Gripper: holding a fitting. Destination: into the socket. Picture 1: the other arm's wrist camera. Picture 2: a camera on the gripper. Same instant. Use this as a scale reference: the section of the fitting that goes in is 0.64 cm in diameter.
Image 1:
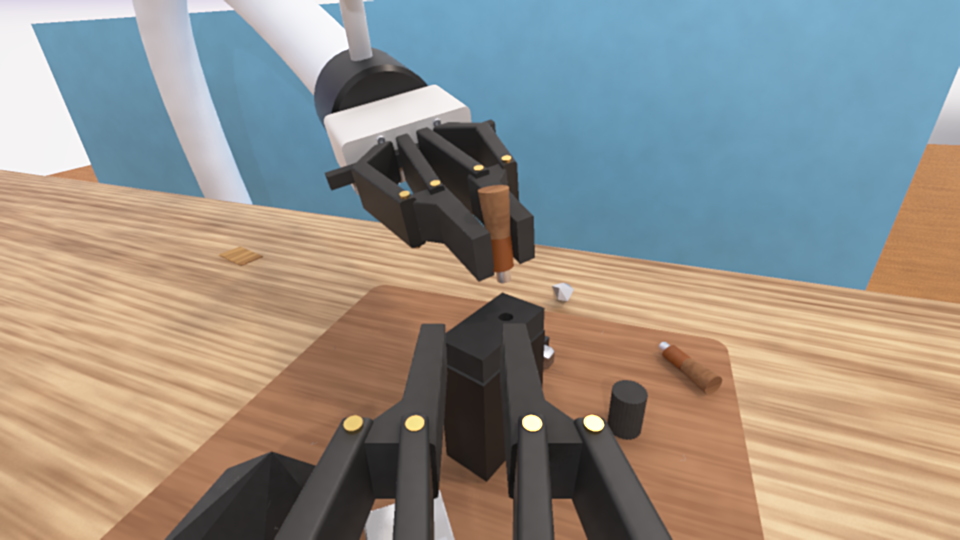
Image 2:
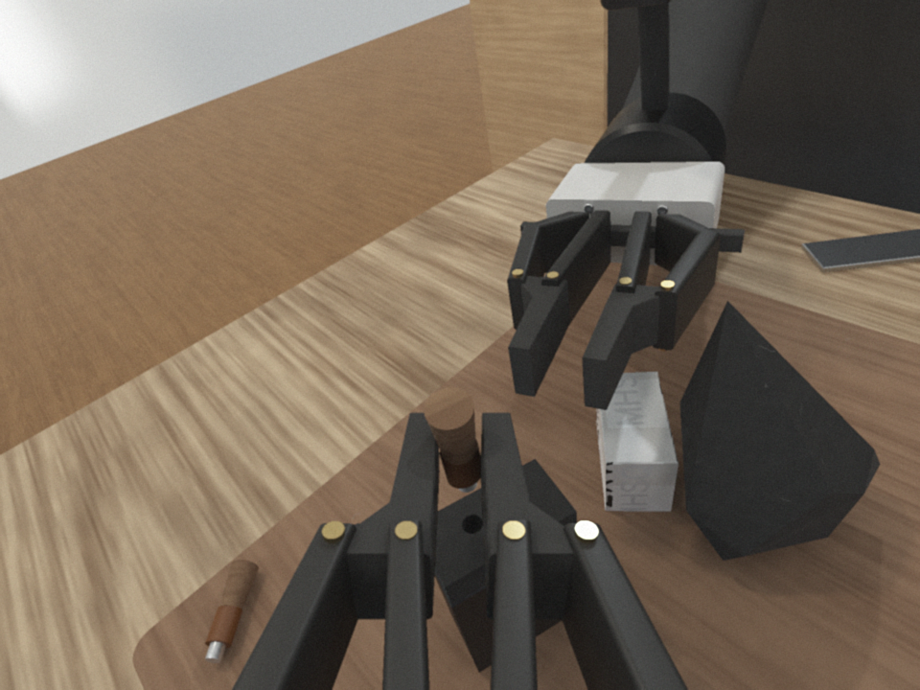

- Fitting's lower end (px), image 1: (504, 280)
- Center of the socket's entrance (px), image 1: (505, 316)
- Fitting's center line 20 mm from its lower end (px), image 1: (498, 237)
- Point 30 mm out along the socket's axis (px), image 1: (505, 258)
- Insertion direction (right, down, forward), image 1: [0.04, 0.88, 0.46]
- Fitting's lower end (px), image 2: (467, 483)
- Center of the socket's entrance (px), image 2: (472, 523)
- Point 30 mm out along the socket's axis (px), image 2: (456, 469)
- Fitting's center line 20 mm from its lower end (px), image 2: (459, 450)
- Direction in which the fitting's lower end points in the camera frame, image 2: [0.12, 0.65, 0.75]
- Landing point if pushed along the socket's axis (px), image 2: (477, 518)
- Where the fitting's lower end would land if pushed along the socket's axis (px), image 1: (504, 319)
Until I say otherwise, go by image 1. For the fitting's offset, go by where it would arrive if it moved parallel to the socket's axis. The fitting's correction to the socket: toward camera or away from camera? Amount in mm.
Away from camera, 2.2 mm.
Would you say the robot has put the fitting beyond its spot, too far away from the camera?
No
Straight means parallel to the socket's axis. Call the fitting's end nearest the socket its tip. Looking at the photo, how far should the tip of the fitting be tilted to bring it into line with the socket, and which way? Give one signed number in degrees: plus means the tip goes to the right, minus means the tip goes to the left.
-6°
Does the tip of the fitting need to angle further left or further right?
Further left
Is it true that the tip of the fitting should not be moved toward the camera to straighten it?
Yes
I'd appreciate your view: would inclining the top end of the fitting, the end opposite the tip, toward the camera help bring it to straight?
Yes
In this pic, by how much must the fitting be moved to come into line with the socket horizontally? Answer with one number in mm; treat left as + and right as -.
-0.7 mm
